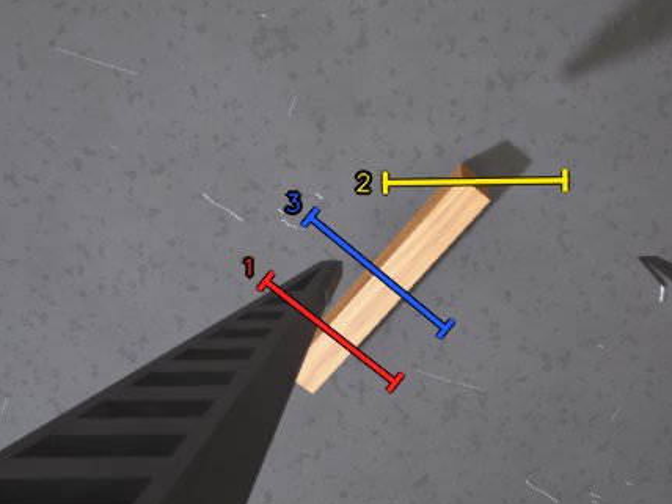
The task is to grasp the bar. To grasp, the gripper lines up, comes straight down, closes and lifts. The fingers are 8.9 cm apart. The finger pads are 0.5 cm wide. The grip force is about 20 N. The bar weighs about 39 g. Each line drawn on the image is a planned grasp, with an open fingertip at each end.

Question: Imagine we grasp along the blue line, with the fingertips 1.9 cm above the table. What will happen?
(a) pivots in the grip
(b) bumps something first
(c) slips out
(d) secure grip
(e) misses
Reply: d
